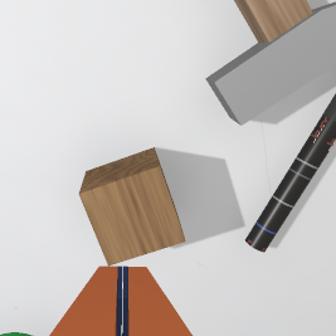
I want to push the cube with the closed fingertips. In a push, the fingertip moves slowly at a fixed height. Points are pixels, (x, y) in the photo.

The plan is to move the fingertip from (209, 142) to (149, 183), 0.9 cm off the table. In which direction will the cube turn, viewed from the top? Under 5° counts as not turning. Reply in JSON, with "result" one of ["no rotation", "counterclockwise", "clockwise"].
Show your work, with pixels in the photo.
In the photo, it goes mostly left.
The center of mass is at (132, 203). Projected to the push's height, it's at (132, 195).
The push's line passes through the center of mass.
Pushing left, through the center of mass, slides it with almost no turn.
Answer: {"result": "no rotation"}
